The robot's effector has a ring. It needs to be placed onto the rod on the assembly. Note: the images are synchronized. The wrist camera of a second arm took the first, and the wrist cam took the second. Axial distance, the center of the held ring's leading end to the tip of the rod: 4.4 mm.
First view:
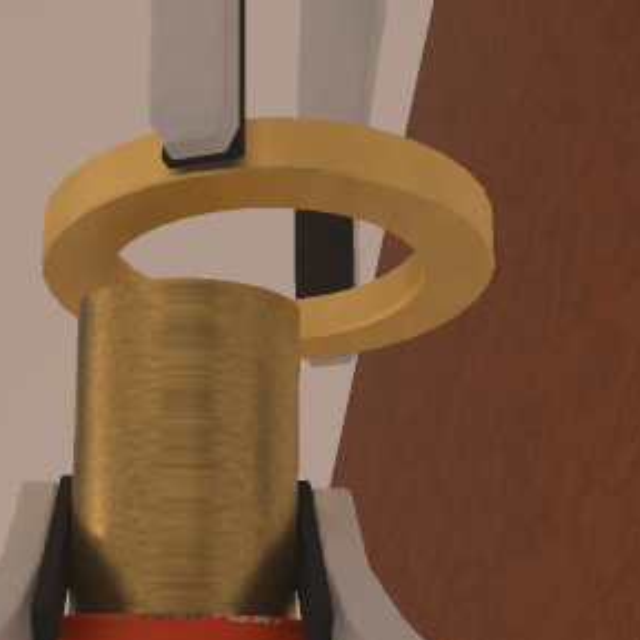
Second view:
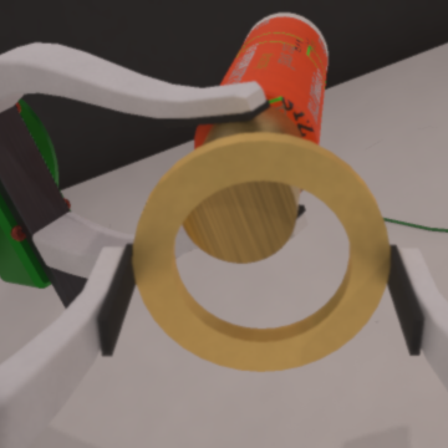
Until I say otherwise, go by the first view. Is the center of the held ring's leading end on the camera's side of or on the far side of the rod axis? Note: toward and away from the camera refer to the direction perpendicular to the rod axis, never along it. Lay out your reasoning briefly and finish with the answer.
The first view: leading end at (265, 282), rod at (189, 313)
The second view: leading end at (262, 254), rod at (237, 211)
Let g be the gap along the axis, d the offset away from the first view's camera, and s the offset to the right in the first view
s ≈ 7.8 mm
In the first view it looks 3.4 mm out along the axis: 0.96 g - 0.29 d + 0.01 s = 3.4
In the second view it looks 6.9 mm across the axis (right is positive): 0.83 d + 0.56 s = 6.9
Solving: g = 4.4 mm, d = 3.1 mm
Answer: Far side
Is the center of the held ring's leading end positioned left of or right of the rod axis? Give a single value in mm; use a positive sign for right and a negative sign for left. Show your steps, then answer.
Leading end at (265, 282), rod at (189, 313)
Gap along the axis ≈ 4.4 mm
Pushed straight on, it lands at (265, 322)
Its miss has a component of 76.2 px right
Scale that way ≈ 9.72 px/mm
Offset = 76.2 / 9.72 = 7.8 mm
Answer: 7.8
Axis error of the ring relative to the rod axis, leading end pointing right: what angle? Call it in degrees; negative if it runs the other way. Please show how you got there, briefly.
Leading end at (265, 282)
10 mm back along its center line: (265, 195)
If it were straight, that would be at (267, 190)
The difference has a component of 0.9 px left
At about 9.46 px/mm, that's 0.9 / 9.46 = 0.1 mm
Its back end leans asin(0.1 / 10) = 1° that way, so its leading end points right
Answer: 1
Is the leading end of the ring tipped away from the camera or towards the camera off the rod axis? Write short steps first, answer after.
Leading end at (265, 282)
10 mm back along its center line: (265, 195)
If it were straight, that would be at (267, 190)
The difference has a component of 4.0 px away from the camera
At about 3.67 px/mm, that's 4.0 / 3.67 = 1.1 mm
Its back end leans asin(1.1 / 10) = 6° that way, so its leading end points towards the camera
Answer: Towards
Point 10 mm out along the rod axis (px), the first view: (191, 219)
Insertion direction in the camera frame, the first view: [-0.02, 0.99, -0.12]
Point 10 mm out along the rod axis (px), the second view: (229, 234)
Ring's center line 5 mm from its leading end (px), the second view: (262, 266)
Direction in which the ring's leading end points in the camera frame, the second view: [-0.03, -0.49, 0.87]
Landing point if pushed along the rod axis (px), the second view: (264, 243)
